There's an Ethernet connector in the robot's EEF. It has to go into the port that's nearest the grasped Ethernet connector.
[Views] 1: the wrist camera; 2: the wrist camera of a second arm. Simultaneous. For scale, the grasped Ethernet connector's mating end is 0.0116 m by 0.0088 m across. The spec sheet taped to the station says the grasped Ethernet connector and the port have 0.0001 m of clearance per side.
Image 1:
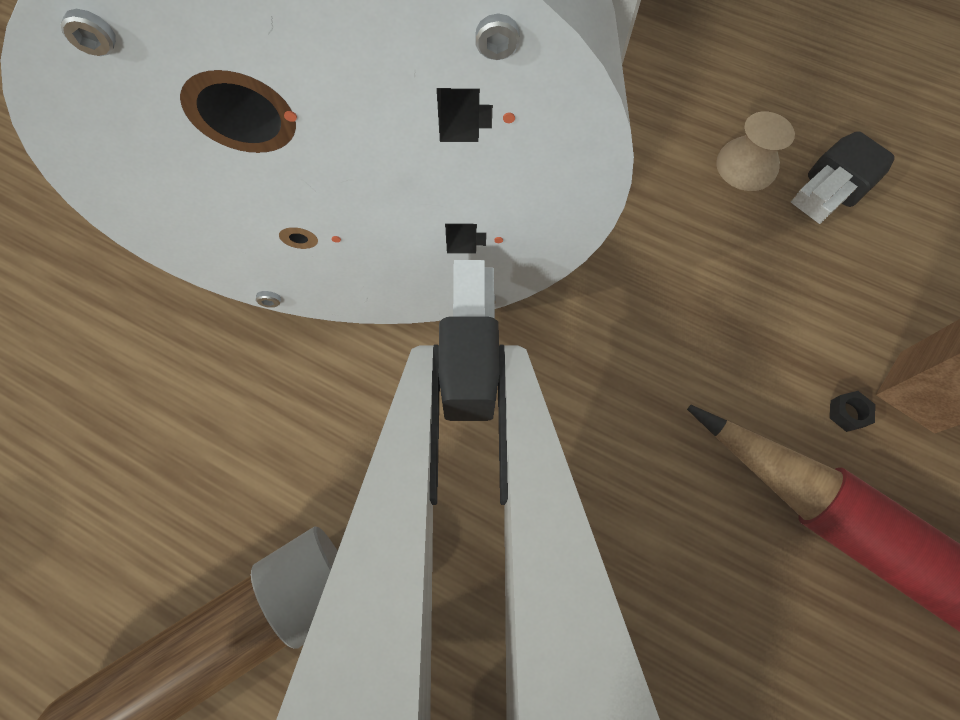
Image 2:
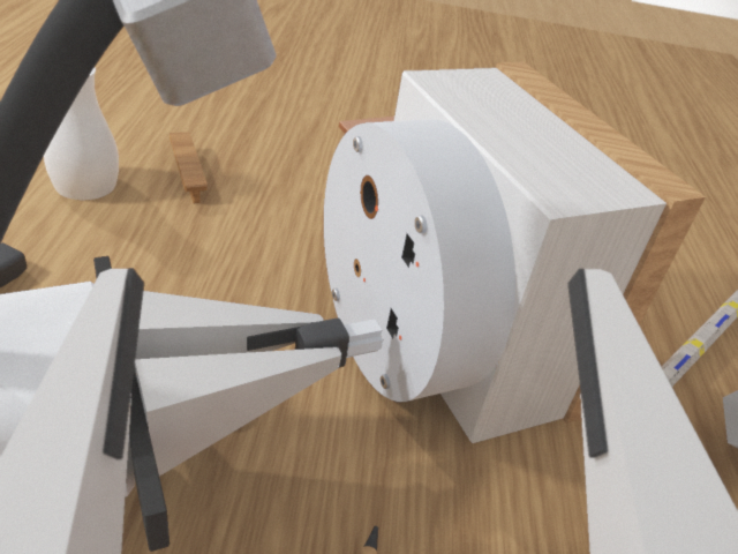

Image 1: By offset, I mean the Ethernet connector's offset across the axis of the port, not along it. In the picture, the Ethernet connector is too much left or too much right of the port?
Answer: Too much right
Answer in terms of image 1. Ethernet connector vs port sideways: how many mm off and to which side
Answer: 2 mm, right
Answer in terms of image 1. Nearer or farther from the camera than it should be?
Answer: farther
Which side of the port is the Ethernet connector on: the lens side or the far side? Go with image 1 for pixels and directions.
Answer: the far side
